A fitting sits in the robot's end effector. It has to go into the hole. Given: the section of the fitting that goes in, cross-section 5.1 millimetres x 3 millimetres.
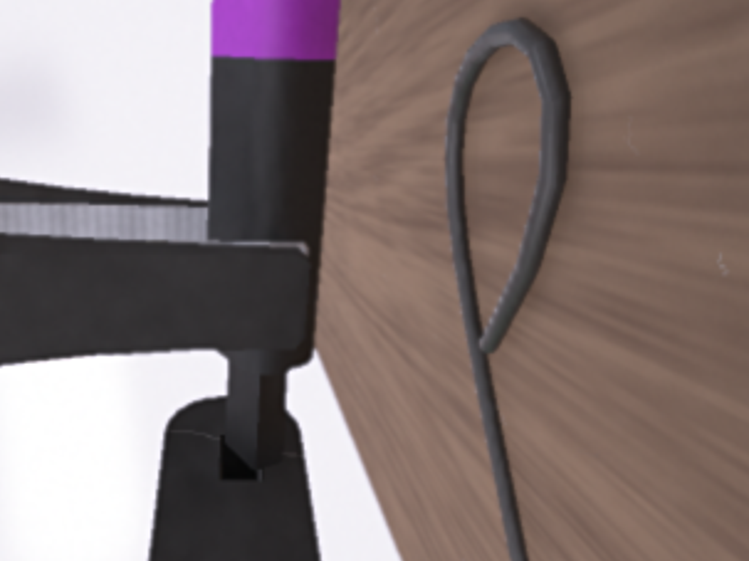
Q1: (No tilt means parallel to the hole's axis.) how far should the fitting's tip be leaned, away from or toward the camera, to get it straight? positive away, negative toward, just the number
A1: +7°
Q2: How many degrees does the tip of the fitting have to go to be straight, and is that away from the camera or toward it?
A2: 7°, away from the camera
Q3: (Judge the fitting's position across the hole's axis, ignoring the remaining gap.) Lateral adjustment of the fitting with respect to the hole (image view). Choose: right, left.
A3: Left
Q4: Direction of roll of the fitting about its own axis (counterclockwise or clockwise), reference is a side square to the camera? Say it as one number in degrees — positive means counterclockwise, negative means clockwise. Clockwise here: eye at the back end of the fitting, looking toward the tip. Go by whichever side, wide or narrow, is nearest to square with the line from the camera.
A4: 35
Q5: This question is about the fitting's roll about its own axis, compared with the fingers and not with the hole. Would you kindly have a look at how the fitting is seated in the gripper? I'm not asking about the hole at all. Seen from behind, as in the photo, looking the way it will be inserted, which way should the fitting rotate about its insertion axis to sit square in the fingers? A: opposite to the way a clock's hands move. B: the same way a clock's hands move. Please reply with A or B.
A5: B
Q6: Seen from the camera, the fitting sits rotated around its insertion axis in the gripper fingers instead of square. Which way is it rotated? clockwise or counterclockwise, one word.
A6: counterclockwise
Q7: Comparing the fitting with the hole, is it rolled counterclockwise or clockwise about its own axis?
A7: counterclockwise
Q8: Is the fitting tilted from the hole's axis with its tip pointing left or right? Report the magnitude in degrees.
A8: left, 1°
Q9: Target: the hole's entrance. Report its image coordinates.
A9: [240, 456]
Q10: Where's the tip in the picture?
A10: [253, 452]
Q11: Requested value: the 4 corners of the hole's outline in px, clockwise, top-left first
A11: [220, 436], [259, 436], [262, 479], [220, 479]
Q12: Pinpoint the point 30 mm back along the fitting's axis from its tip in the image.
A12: [268, 120]
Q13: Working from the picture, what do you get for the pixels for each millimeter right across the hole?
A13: 10.8
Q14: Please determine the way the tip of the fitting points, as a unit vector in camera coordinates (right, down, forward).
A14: [-0.03, 0.94, 0.33]
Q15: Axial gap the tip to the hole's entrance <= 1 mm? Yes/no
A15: yes
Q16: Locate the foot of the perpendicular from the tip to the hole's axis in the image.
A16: [240, 453]
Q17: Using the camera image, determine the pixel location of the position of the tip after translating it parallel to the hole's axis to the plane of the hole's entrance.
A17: [253, 456]
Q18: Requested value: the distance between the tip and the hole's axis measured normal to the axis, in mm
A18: 1 mm
